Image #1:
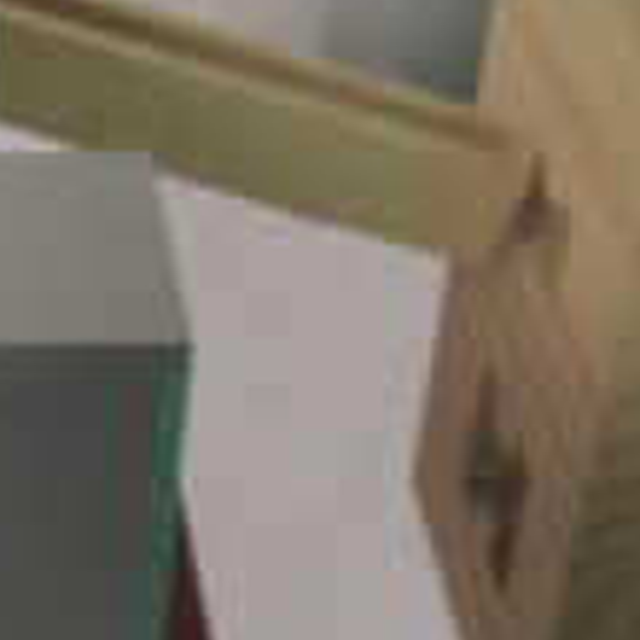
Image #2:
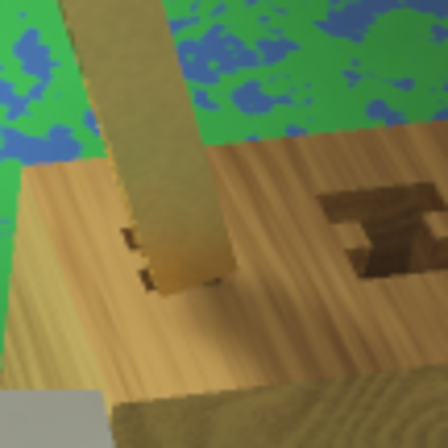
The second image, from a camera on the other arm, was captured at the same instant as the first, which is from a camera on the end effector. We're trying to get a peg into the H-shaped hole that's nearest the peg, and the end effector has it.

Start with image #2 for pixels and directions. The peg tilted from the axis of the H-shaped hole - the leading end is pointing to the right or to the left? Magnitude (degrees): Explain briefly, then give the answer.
Leading end at (187, 258)
30 mm back along its center line: (126, 59)
If it were straight, that would be at (227, 40)
The difference has a component of 95.7 px to the left
At about 10.27 px/mm, that's 95.7 / 10.27 = 9.3 mm
Its rear end leans asin(9.3 / 30) = 18° that way, so its leading end points to the right
Answer: 18° right
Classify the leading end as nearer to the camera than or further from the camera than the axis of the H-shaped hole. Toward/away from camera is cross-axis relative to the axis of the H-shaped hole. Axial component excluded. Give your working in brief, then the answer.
Image #2: leading end at (187, 258), H-shaped hole at (177, 255)
Image #1: leading end at (491, 192), H-shaped hole at (544, 227)
Let g be the gap along the axis, d the offset away from image #2's camera, and s the offset to the right in image #2
s ≈ 1.2 mm
In image #2 it looks -0.2 mm out along the axis: 0.73 g + 0.68 d = -0.2
In image #1 it looks 3.9 mm out along the axis: 0.95 g - 0.15 d + 0.26 s = 3.9
Solving: g = 3.2 mm, d = -3.7 mm
Answer: Nearer
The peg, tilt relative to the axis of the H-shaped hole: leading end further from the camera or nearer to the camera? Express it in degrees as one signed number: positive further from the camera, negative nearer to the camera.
7
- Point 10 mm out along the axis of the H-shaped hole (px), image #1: (413, 225)
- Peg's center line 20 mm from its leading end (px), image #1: (257, 121)
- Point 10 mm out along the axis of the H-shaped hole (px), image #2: (188, 187)
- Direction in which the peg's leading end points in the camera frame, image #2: [0.33, 0.68, 0.65]
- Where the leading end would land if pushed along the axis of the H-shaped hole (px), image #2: (183, 279)
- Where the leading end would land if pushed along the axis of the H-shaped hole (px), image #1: (532, 192)
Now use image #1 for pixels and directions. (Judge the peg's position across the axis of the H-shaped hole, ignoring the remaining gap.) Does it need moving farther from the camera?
No.
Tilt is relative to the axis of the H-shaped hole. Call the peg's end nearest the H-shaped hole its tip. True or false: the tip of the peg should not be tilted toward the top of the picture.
False
